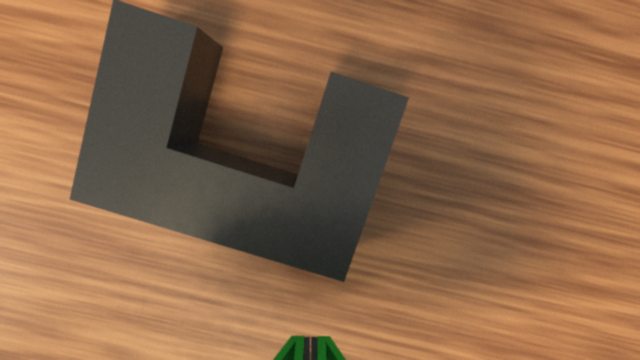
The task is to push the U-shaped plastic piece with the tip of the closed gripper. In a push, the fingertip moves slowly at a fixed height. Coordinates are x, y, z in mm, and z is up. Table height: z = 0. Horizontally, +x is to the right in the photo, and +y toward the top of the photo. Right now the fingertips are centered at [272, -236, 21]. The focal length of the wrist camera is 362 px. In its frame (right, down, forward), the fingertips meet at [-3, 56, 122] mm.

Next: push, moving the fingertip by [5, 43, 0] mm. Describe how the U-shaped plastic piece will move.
It slides, and turns counterclockwise by about 15° (seen from above).
